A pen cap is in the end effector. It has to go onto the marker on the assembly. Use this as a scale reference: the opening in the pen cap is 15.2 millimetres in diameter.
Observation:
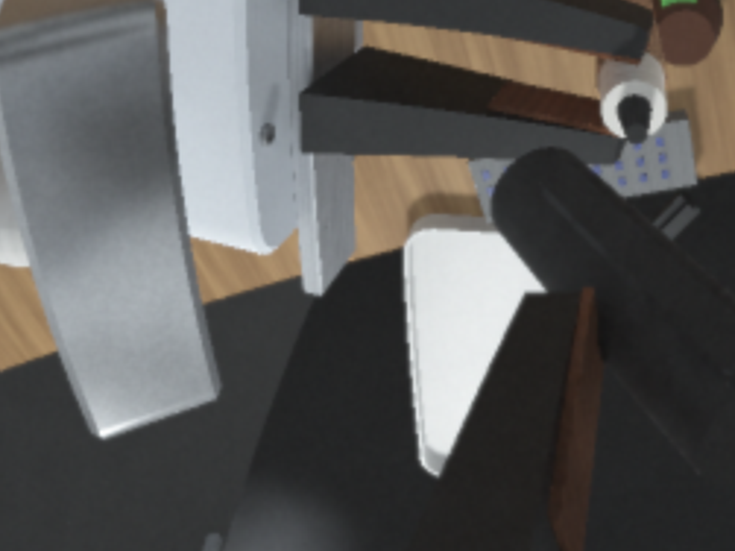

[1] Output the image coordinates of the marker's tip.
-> (636, 134)
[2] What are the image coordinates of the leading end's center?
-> (539, 196)
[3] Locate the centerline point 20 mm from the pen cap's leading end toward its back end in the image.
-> (601, 260)
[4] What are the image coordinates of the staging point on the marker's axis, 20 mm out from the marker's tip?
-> (642, 190)
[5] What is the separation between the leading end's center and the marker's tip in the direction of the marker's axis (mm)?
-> 22.0
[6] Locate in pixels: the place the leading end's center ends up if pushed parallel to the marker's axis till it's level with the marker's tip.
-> (547, 133)
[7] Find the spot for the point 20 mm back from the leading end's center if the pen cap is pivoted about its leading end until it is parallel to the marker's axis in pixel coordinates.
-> (531, 274)
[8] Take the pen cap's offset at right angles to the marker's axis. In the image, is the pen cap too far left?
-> Yes
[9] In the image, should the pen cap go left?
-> No
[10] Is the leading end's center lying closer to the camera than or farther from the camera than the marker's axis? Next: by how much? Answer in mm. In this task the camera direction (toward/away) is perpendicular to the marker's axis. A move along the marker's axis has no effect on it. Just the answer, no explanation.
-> 0.2 mm closer
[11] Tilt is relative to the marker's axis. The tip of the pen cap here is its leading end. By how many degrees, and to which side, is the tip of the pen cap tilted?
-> 28° to the left
